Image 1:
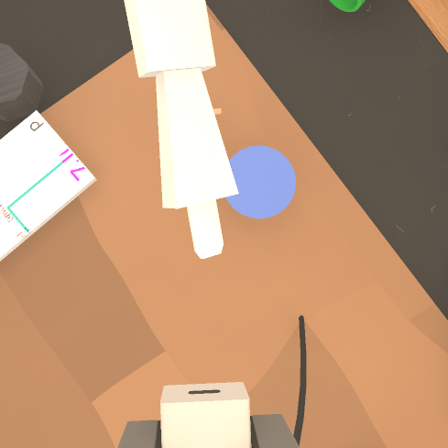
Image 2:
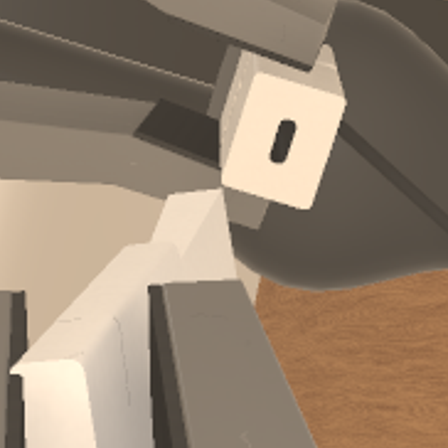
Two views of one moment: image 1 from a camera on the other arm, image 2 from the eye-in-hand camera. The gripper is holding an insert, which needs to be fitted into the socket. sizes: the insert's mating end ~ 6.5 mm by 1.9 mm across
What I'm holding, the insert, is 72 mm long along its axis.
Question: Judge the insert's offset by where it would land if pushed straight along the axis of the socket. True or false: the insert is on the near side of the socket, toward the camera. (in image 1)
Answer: True
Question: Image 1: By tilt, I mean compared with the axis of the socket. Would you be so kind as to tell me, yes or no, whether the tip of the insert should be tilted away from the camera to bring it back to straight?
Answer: No
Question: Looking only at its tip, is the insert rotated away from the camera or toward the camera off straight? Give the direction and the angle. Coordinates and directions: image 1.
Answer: Away from the camera, 13°
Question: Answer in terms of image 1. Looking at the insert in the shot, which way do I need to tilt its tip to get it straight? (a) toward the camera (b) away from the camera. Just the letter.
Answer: a
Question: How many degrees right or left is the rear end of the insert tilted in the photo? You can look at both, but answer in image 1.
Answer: 8° left.
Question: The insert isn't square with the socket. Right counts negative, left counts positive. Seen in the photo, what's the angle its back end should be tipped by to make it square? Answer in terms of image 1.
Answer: -8°
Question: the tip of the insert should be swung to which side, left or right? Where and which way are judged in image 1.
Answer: left
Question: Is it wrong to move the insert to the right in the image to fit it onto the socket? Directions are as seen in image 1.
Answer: Yes
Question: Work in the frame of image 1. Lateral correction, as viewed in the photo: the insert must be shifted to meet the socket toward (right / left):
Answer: Left
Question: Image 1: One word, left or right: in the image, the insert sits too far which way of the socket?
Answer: right
